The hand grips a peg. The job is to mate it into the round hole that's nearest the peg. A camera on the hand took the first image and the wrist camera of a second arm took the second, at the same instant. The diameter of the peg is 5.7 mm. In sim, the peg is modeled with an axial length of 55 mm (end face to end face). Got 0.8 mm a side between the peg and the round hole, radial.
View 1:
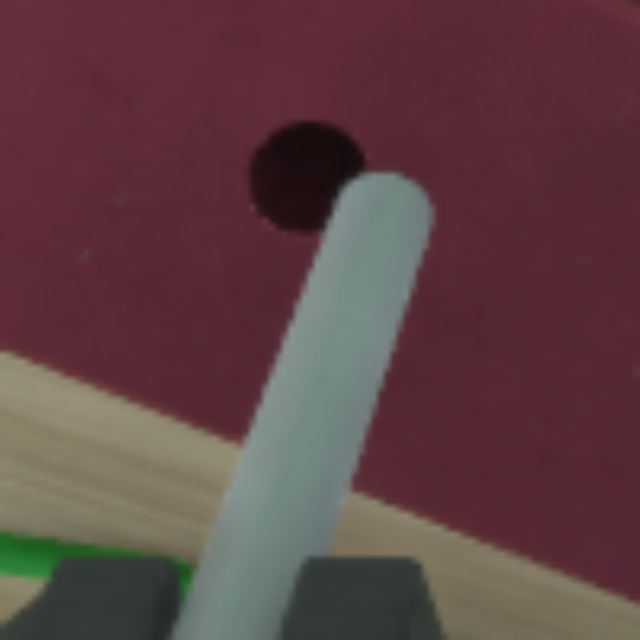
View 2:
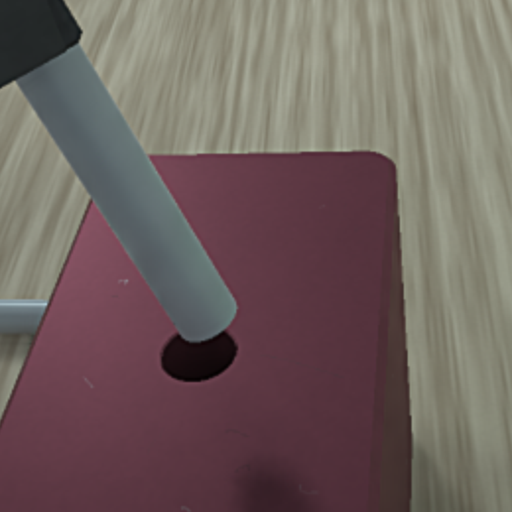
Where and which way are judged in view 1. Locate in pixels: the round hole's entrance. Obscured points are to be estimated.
(309, 180)
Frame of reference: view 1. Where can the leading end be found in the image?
(384, 212)
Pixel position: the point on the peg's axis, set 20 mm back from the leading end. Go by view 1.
(305, 441)
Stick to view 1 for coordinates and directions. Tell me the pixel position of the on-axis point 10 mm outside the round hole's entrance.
(293, 236)
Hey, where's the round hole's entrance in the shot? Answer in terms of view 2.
(198, 352)
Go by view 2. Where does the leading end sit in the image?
(208, 318)
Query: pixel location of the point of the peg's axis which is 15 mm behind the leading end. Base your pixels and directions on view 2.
(129, 192)
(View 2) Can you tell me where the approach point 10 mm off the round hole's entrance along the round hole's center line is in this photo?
(182, 277)
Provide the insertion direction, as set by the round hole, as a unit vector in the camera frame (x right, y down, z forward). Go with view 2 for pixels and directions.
[0.08, 0.81, 0.58]
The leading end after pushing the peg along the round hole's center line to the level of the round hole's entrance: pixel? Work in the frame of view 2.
(221, 385)
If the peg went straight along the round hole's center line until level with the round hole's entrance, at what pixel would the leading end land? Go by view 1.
(392, 164)
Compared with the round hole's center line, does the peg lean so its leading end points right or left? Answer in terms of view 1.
Right
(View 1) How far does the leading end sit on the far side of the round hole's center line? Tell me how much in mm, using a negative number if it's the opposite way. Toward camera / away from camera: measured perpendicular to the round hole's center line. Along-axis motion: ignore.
-1.9
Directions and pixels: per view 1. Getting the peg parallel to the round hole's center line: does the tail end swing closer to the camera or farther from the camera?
Closer
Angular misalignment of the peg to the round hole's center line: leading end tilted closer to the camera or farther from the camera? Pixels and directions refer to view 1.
Closer
